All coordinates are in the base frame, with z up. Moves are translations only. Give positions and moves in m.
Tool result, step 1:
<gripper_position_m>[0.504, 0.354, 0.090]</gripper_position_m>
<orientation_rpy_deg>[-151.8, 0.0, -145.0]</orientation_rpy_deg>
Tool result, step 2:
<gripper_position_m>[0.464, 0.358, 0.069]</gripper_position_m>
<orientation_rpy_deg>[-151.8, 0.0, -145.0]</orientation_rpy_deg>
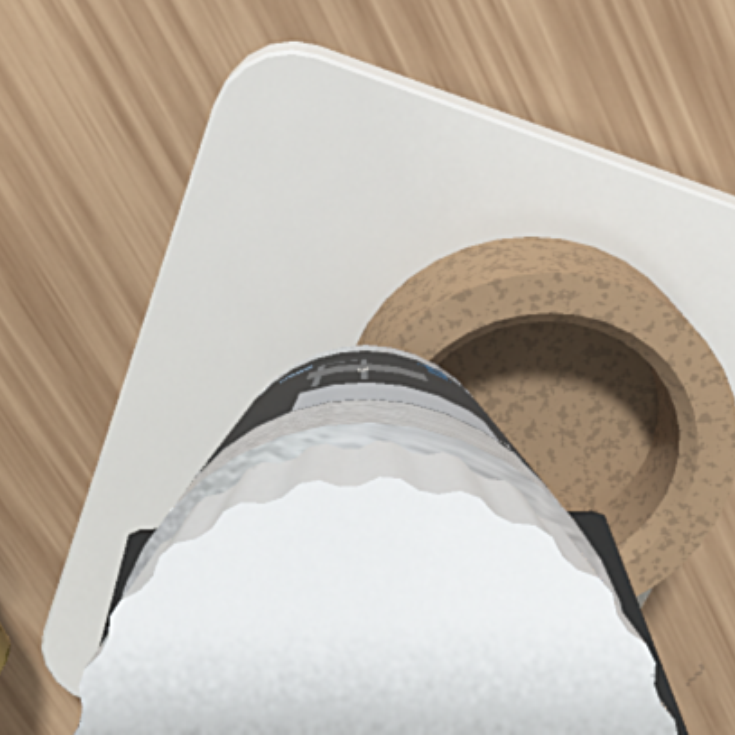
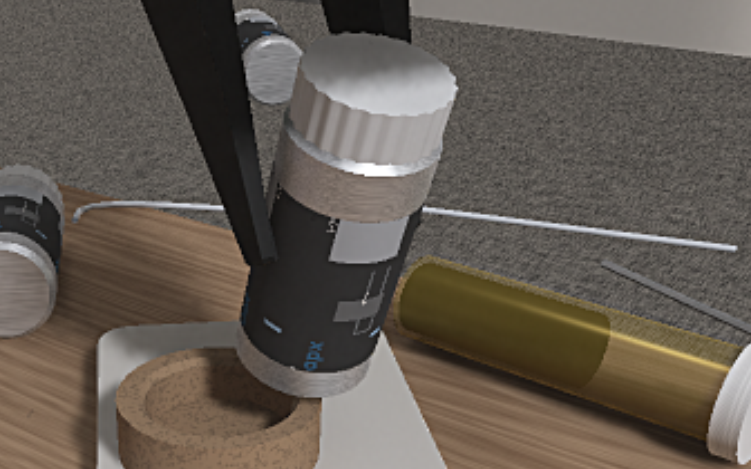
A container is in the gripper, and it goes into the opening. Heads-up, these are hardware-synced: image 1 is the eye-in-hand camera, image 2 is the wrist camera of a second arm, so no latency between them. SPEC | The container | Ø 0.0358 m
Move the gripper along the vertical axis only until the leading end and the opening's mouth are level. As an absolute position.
[0.464, 0.358, 0.063]
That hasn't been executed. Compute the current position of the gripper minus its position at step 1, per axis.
[-0.040, 0.004, -0.021]
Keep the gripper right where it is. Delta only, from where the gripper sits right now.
[0.000, 0.000, 0.000]
